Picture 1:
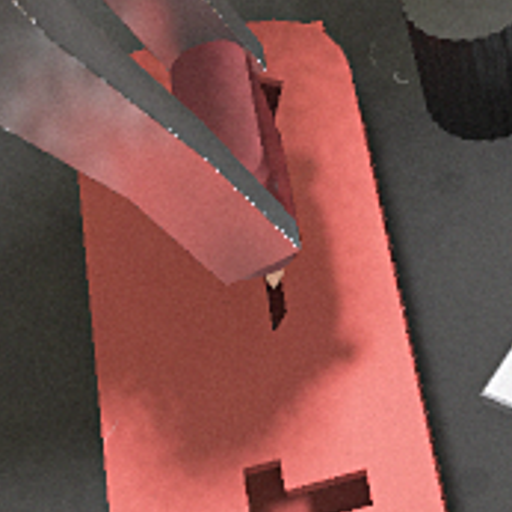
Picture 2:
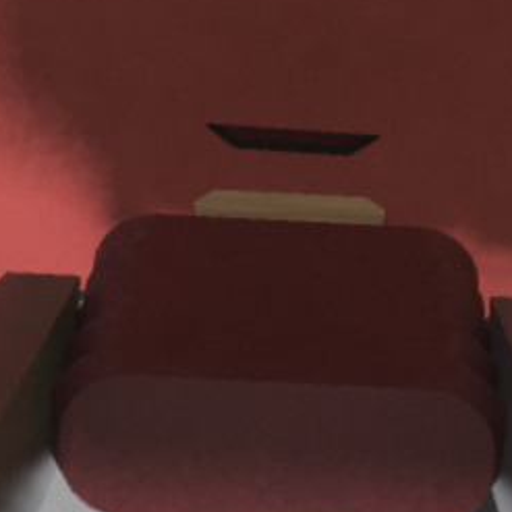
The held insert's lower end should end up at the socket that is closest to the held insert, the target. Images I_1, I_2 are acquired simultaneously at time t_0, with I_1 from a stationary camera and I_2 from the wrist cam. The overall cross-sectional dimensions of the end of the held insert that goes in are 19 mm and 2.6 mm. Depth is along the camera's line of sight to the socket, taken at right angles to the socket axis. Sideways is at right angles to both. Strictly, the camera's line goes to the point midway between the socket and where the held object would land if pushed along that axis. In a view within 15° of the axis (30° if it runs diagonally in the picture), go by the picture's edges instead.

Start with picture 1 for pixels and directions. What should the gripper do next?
Tilt the held insert's back end 2° right, pivoting on its tip. Shift the held insert 2 mm left. Then guide it straight in.

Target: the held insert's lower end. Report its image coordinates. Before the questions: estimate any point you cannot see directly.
(274, 251)

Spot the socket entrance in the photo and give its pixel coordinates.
(274, 286)

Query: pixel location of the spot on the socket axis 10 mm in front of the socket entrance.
(262, 253)

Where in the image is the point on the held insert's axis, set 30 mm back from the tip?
(228, 144)

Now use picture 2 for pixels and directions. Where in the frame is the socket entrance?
(292, 140)

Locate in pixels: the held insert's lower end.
(290, 203)

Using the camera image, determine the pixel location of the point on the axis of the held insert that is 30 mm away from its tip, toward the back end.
(280, 386)

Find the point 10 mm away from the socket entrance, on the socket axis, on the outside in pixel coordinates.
(288, 188)

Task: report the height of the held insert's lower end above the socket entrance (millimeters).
10 mm

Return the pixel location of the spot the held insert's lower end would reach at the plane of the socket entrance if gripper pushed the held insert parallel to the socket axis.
(294, 157)

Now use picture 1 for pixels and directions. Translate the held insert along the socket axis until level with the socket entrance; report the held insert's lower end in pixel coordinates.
(285, 282)
